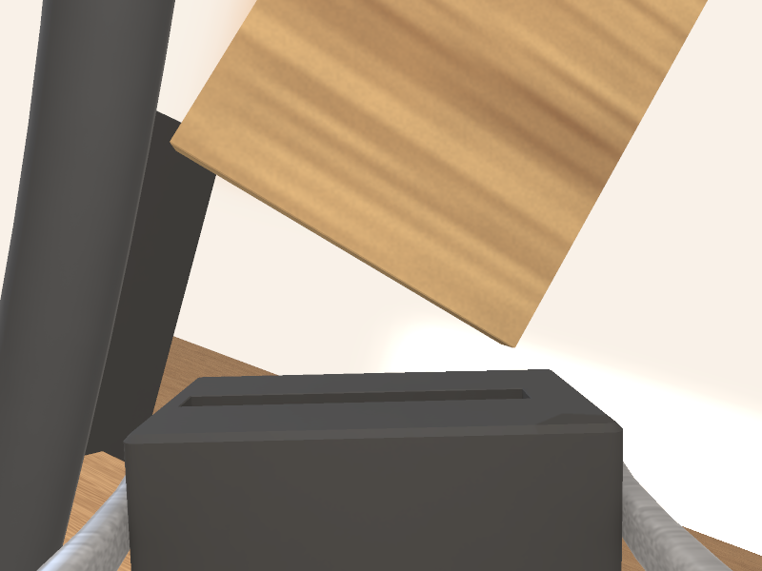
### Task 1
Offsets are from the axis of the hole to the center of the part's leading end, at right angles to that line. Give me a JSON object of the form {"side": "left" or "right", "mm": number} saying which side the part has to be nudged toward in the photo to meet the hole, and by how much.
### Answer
{"side": "right", "mm": 0.6}
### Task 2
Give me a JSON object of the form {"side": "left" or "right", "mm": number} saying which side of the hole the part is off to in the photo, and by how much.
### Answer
{"side": "left", "mm": 0.6}
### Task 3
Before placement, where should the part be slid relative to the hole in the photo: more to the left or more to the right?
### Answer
It should be slid more to the right.
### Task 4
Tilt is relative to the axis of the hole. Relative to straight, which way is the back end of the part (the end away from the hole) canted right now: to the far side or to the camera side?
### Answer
Far side
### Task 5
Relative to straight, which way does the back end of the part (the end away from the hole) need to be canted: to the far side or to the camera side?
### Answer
Camera side
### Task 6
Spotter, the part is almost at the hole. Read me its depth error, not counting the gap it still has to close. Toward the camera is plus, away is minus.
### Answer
+14.2 mm
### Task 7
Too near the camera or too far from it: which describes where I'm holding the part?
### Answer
Too near the camera.
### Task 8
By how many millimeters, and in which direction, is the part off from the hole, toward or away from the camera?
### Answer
14.2 mm toward the camera
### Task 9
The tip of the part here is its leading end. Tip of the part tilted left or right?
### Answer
Left
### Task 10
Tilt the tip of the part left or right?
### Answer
Right
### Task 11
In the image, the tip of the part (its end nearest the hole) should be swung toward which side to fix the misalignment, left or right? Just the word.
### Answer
right
